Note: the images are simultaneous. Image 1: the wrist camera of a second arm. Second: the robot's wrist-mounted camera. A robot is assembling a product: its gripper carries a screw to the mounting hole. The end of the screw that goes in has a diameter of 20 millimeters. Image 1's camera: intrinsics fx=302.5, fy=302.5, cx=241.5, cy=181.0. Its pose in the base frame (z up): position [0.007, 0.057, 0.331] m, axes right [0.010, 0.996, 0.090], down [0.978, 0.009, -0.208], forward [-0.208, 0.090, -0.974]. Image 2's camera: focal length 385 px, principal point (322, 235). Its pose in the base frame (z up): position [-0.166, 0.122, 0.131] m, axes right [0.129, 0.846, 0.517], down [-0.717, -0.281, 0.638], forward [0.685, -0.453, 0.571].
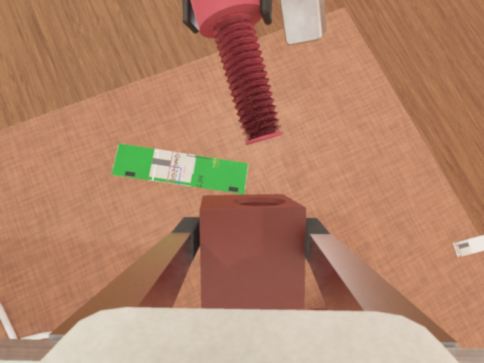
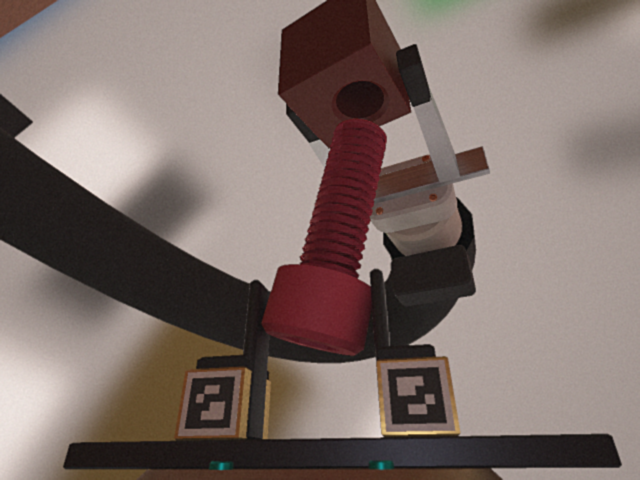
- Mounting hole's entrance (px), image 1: (259, 201)
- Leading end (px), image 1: (264, 139)
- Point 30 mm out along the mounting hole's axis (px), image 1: (259, 134)
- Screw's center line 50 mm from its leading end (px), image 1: (235, 35)
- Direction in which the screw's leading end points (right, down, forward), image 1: [0.28, 0.96, 0.09]
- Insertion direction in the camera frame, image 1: [0.00, 1.00, 0.09]
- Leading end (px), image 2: (361, 135)
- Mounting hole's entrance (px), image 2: (360, 104)
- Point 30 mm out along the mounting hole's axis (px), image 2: (364, 160)
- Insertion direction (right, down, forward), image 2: [-0.01, -0.88, 0.47]
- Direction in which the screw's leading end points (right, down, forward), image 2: [0.23, -0.91, 0.35]
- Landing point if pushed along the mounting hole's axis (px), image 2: (356, 82)
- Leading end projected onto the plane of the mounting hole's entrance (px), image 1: (264, 197)

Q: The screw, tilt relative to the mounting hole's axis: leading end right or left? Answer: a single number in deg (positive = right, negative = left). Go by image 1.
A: 16

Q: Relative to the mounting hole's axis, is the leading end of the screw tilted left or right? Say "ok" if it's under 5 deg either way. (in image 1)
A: Right

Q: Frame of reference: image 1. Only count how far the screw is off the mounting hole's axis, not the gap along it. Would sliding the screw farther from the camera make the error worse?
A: Yes

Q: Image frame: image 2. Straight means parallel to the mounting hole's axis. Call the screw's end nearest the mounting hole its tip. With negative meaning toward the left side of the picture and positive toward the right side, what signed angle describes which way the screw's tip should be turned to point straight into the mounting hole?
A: -15°

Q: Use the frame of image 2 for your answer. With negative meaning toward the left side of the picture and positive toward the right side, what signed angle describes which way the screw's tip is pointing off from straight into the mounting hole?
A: +15°

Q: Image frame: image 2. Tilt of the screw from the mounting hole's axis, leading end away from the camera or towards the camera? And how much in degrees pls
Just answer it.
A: Towards, 5 deg

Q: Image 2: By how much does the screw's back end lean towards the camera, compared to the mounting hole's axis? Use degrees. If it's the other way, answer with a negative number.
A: -5

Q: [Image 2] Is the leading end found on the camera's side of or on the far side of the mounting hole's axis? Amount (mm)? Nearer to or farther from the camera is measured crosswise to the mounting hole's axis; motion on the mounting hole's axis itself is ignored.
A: Camera's side, 11.5 mm

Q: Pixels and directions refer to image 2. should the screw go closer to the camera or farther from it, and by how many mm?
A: farther from the camera, 11.5 mm
